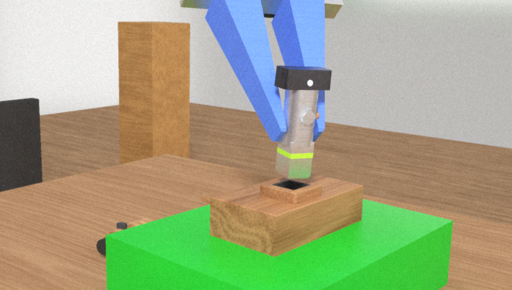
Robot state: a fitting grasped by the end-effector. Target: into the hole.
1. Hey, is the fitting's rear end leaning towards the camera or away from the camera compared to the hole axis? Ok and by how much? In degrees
2° towards

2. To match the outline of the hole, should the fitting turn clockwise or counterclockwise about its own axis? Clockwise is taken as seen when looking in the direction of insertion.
counterclockwise

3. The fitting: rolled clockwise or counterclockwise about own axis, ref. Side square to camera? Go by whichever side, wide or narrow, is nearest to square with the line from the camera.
counterclockwise

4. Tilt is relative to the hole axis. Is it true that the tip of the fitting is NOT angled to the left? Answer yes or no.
no

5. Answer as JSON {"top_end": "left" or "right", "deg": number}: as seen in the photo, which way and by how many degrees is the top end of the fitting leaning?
{"top_end": "right", "deg": 4}

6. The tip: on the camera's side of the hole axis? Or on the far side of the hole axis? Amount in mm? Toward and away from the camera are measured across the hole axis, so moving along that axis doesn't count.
Unclear from this view: probably between 4.0 mm to the camera's side and 7.0 mm to the far side. A closer look or another angle would help.

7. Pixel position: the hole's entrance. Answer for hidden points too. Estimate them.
(291, 184)

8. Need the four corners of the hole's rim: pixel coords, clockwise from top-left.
(272, 184), (288, 179), (309, 184), (293, 189)

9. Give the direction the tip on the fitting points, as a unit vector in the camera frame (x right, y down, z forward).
[-0.09, 0.97, 0.24]

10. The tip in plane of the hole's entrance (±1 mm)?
no

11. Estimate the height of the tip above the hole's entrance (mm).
6.8

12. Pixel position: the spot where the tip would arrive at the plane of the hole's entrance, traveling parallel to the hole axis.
(291, 185)

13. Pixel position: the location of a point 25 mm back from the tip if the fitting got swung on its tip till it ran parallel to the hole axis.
(293, 138)
